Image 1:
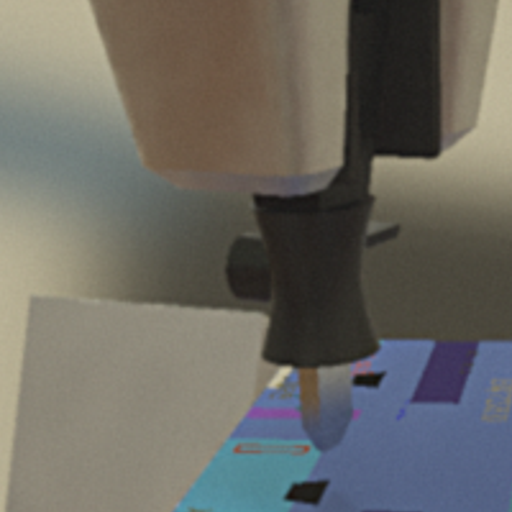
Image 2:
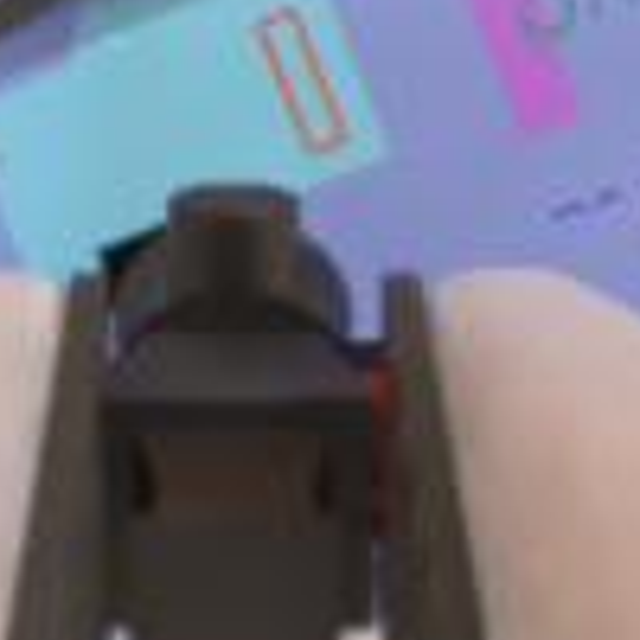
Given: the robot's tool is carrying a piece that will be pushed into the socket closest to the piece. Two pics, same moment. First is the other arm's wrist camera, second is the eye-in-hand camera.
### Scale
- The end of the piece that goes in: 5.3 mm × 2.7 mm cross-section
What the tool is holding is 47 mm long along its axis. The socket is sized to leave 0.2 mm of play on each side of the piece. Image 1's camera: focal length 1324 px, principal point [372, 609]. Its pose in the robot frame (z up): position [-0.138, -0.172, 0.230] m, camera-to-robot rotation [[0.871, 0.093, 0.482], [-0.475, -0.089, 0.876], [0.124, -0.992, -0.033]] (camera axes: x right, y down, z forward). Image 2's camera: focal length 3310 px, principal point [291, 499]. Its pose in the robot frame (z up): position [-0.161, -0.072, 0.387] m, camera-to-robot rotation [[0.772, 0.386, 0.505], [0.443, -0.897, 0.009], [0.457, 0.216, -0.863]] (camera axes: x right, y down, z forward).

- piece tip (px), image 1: [326, 447]
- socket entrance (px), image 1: [306, 491]
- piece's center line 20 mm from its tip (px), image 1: [314, 227]
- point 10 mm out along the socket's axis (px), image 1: [298, 385]
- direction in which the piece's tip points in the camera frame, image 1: [0.04, 0.89, 0.45]
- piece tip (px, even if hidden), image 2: [233, 269]
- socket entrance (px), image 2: [148, 263]
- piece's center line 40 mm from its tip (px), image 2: [234, 545]
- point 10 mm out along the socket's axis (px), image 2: [142, 319]
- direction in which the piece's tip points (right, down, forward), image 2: [-0.02, -0.33, 0.94]
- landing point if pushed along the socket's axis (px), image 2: [233, 255]
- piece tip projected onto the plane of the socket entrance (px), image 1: [328, 475]

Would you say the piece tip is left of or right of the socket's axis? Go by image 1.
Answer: right

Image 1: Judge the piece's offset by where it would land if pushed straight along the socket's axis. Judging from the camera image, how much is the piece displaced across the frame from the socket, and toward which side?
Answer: 2.1 mm toward the right

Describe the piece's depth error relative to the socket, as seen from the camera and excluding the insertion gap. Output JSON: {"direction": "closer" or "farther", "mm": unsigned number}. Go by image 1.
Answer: {"direction": "farther", "mm": 3.9}

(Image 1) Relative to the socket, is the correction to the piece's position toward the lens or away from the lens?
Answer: Toward the lens

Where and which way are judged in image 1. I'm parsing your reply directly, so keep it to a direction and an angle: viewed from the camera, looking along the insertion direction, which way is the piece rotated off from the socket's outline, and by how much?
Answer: clockwise 22°

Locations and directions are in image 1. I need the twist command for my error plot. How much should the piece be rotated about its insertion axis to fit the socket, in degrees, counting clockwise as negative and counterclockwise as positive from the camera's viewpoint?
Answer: 22°

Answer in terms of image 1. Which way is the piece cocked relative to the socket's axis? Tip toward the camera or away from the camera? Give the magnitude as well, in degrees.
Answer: 0 deg
